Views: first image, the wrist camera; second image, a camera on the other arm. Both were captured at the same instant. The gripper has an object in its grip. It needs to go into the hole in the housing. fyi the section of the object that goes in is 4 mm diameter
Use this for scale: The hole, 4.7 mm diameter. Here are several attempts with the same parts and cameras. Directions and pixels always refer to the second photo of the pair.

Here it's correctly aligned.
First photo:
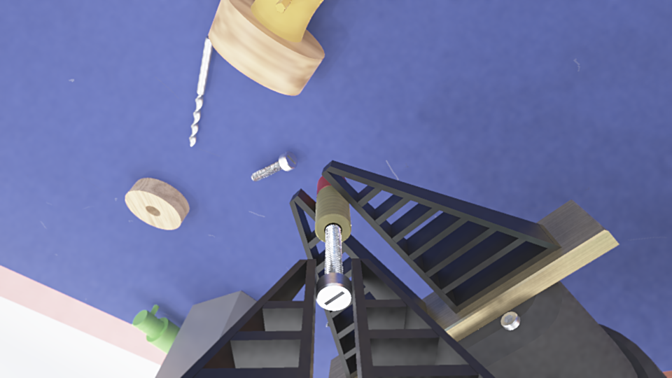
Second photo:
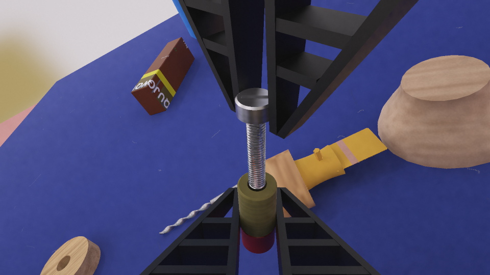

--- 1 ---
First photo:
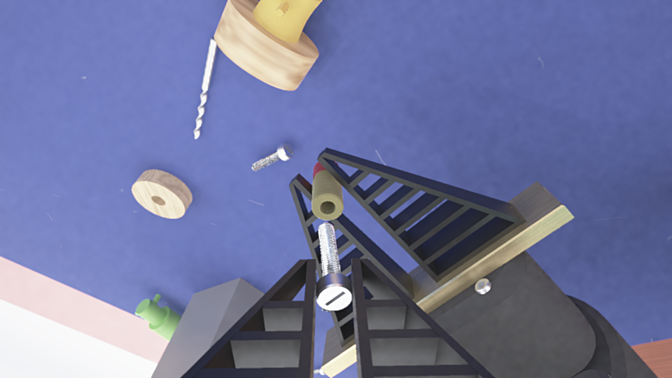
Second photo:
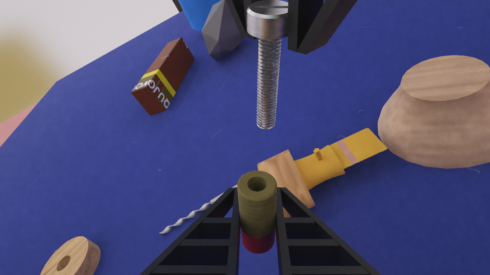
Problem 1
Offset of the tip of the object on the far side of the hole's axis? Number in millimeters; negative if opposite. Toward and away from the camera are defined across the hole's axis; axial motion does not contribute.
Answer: 3
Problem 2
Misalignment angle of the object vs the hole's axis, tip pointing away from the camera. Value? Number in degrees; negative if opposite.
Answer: 4
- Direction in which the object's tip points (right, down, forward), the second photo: [0.02, 0.73, 0.68]
